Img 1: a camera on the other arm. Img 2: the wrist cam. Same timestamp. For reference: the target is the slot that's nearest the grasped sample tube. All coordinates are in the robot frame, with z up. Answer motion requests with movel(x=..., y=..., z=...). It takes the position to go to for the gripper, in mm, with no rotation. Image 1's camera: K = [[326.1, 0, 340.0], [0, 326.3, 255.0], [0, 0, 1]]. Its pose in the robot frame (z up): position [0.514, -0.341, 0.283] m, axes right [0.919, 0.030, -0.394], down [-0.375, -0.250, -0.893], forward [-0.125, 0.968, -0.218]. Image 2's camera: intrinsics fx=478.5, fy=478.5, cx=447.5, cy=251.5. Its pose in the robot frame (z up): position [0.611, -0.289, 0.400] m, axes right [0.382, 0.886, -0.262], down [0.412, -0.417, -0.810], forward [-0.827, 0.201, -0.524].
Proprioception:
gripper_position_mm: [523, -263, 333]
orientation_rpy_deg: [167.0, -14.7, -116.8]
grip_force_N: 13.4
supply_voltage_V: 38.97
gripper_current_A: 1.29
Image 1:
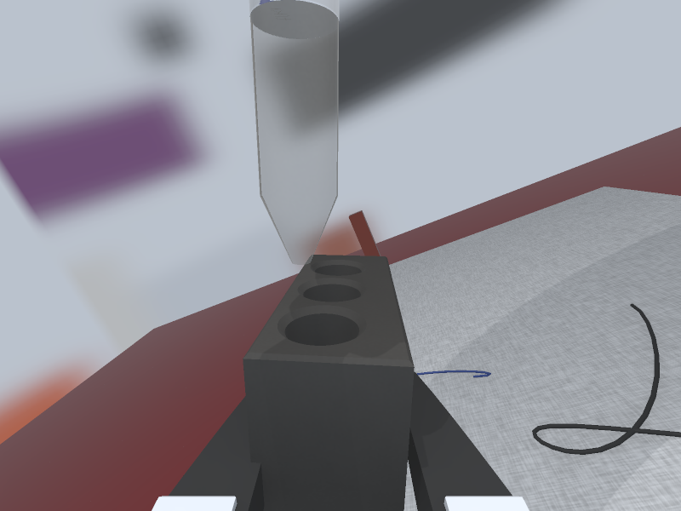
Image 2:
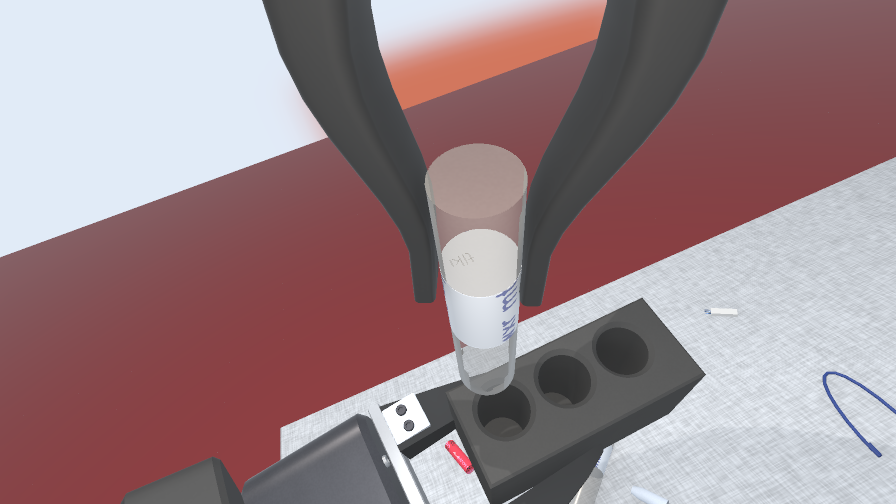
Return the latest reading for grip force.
13.4 N

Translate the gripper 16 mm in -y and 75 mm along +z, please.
movel(x=523, y=-279, z=408)
